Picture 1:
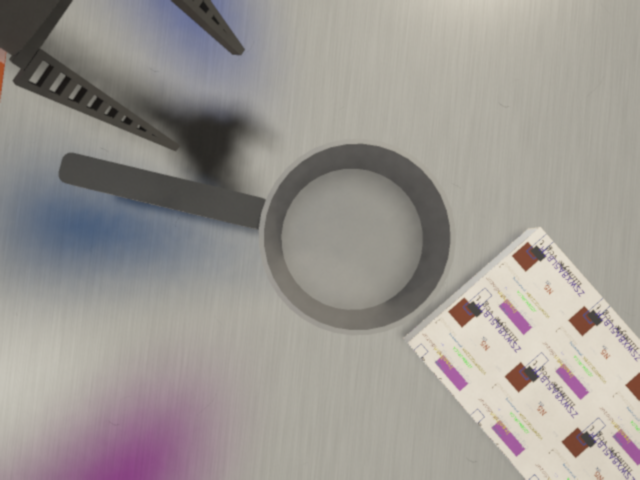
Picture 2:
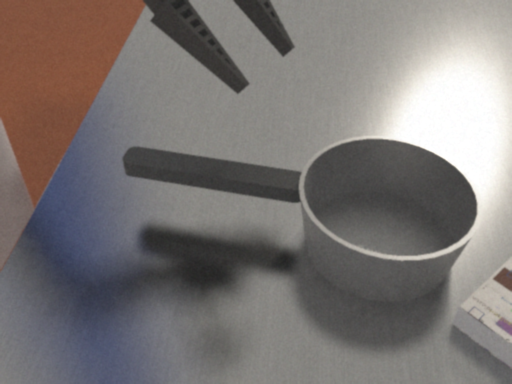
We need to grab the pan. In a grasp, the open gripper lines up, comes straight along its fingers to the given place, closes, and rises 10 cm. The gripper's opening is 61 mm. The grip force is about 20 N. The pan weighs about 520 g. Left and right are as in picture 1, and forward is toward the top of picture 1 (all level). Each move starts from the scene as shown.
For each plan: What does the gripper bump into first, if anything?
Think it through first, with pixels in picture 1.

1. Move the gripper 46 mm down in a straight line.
Path of the gripper's tip: (206, 99) to (222, 121)
Height above the table: 114 mm to 68 mm
Nothing is in the way.
Answer: Nothing

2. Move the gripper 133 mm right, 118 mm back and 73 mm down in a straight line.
Path of the gripper's tip: (206, 99) to (416, 295)
Height above the table: 114 mm to 41 mm
After 174 mm, a finger hits the pan at (378, 325).
Answer: The pan

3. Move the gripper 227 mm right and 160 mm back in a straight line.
Path of the gripper's tip: (206, 99) to (609, 381)
Height above the table: 114 mm to 114 mm
Nothing is in the way.
Answer: Nothing
